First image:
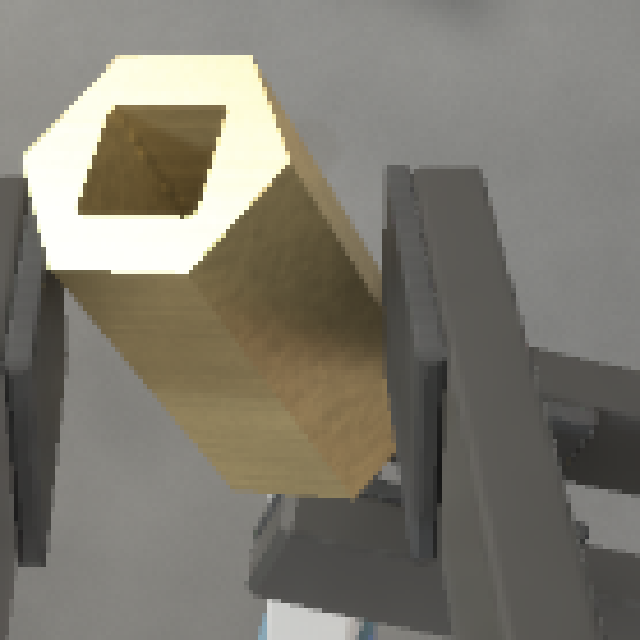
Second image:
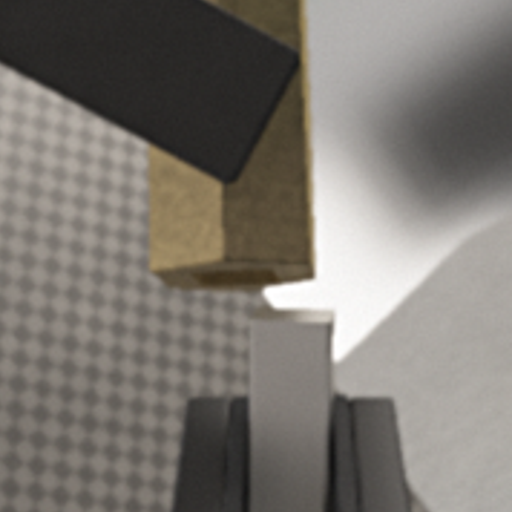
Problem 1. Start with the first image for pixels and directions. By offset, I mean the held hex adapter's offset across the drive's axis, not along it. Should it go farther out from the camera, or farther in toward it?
Farther out from the camera, 7.0 mm.
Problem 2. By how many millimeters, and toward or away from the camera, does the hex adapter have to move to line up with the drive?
7.0 mm away from the camera.
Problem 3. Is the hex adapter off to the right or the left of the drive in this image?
The left
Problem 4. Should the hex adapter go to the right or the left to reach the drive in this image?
The right
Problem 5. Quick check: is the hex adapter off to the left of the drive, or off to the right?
It's off to the left.
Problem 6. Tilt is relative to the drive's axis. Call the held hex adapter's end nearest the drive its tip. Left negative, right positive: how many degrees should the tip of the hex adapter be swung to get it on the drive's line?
-20.2°
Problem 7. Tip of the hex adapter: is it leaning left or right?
Right.
